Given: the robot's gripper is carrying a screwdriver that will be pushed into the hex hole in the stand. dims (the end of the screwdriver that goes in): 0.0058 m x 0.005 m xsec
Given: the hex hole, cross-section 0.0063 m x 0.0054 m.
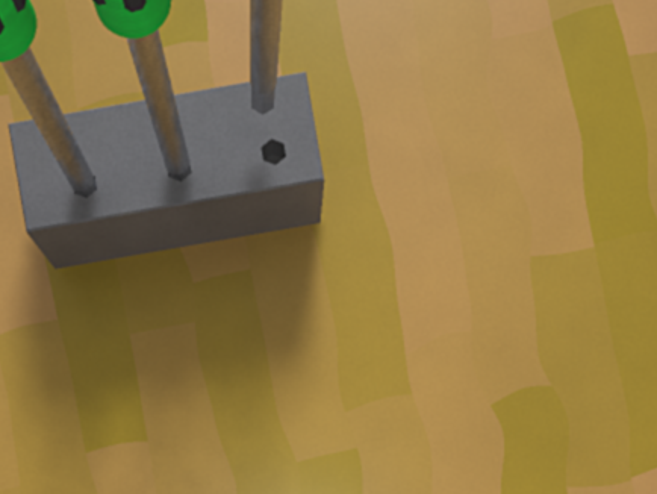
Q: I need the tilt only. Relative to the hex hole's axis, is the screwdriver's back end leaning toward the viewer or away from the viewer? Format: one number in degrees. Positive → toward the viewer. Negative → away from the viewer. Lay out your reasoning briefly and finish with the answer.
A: Bottom at (262,102)
30 mm back along its center line: (265,24)
If it were straight, that would be at (257,8)
The difference has a component of 16.6 px toward the viewer
At about 5.4 px/mm, that's 16.6 / 5.4 = 3.1 mm
Its back end leans asin(3.1 / 30) = 6° that way, so its bottom points away from the viewer
Answer: 6
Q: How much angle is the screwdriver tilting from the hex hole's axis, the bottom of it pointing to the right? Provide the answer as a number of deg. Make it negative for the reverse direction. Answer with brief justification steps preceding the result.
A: Bottom at (262,102)
30 mm back along its center line: (265,24)
If it were straight, that would be at (257,8)
The difference has a component of 7.1 px to the right
At about 5.39 px/mm, that's 7.1 / 5.39 = 1.3 mm
Its back end leans asin(1.3 / 30) = 2° that way, so its bottom points to the left
Answer: -2
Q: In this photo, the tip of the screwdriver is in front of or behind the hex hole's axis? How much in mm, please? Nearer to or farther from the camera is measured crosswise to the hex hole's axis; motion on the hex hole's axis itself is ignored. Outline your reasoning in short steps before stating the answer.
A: Bottom at (262,102), hex hole at (273,151)
Gap along the axis ≈ 7.6 mm
Pushed straight in, it lands at (263,121)
Its miss has a component of 31.4 px away from the viewer
Scale that way ≈ 4.31 px/mm
Offset = 31.4 / 4.31 = 7.3 mm
Answer: Behind, 7.3 mm
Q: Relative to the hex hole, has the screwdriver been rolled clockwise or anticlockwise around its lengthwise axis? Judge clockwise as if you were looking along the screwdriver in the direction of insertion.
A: Clockwise
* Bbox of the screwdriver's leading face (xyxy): [251, 89, 273, 114]
